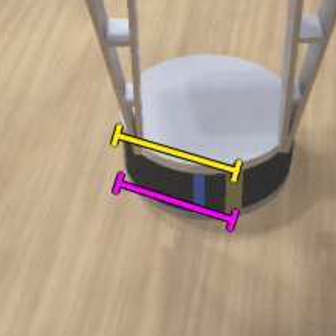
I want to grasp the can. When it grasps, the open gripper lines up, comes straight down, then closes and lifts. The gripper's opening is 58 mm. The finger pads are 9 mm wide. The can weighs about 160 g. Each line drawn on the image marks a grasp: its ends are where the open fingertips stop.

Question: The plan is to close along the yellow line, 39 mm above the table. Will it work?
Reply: No.
